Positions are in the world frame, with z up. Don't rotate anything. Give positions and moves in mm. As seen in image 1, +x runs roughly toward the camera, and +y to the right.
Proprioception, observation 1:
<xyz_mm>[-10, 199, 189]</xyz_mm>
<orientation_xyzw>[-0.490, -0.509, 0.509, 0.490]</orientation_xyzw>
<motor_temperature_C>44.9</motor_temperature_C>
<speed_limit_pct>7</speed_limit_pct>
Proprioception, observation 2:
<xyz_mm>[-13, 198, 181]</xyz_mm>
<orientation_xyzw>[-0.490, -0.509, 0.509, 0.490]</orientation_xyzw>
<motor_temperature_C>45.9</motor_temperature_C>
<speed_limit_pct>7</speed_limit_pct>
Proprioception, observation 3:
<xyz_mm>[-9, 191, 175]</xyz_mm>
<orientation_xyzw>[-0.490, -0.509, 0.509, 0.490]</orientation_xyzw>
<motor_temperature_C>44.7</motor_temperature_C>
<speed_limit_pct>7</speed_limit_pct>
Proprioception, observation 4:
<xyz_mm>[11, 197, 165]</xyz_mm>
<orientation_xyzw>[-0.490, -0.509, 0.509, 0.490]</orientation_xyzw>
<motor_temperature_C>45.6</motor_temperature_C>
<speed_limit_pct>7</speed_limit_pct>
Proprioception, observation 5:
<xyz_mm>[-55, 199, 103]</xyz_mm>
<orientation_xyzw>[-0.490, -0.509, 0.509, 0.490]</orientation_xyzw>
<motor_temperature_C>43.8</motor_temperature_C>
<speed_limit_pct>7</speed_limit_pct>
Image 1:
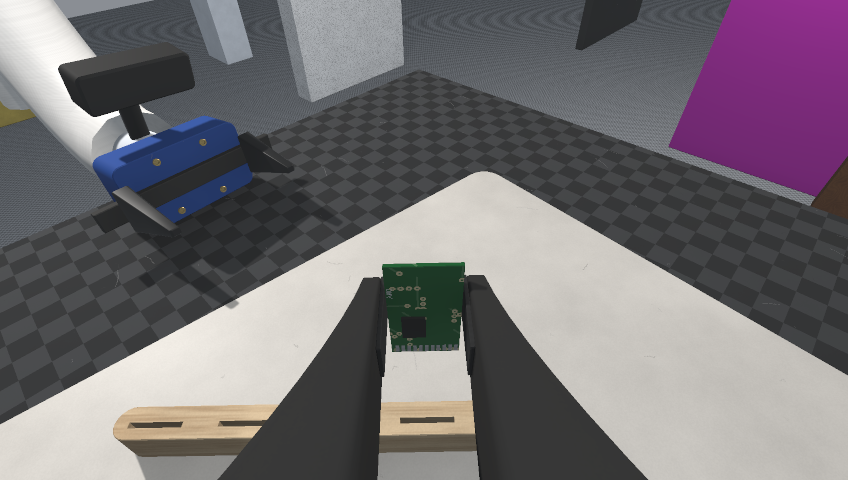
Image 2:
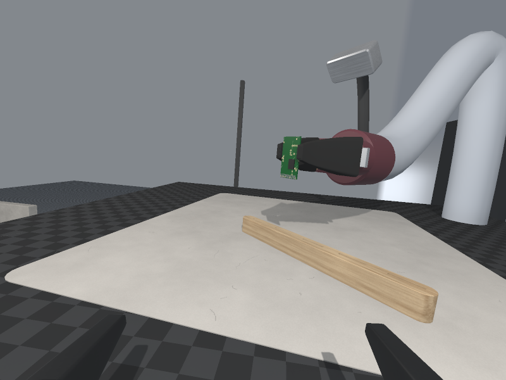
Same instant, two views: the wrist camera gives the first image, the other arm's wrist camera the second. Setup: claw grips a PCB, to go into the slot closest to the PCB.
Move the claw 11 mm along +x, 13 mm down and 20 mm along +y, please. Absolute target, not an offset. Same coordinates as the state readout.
[-44, 219, 90]
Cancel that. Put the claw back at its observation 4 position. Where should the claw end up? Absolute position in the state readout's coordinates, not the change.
[11, 197, 165]
